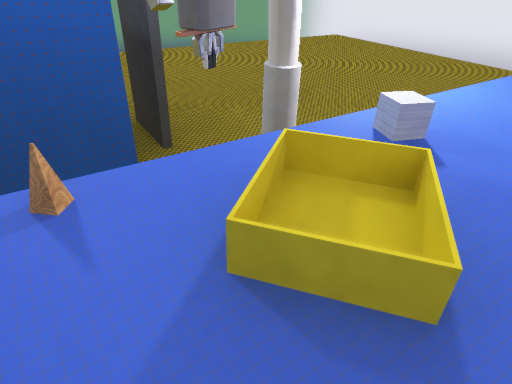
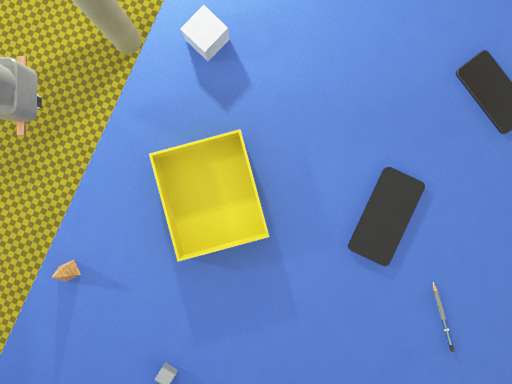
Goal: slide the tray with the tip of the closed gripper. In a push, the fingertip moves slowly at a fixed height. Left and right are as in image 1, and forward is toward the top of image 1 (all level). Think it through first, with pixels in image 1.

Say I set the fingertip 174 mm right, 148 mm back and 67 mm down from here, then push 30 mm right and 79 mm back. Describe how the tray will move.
Center of mass: (340, 210)
Path: (338, 155) to (381, 189)
Looking along the push, its line passes 66 mm left of the center of mass.
Pushing on the left turns it clockwise.
Answer: It slides, and turns clockwise by about 20° (seen from above).
